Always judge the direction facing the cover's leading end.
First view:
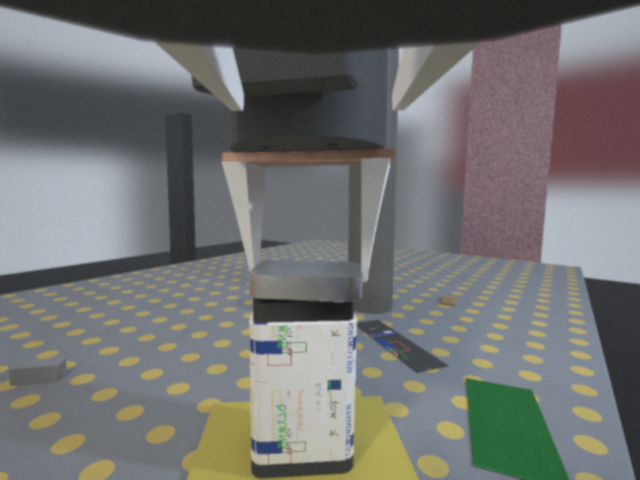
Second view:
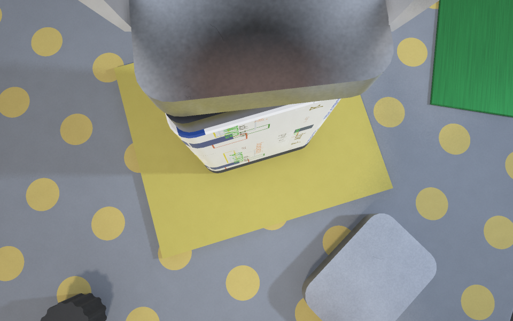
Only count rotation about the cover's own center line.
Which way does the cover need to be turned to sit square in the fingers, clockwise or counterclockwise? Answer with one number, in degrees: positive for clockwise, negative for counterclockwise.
-7
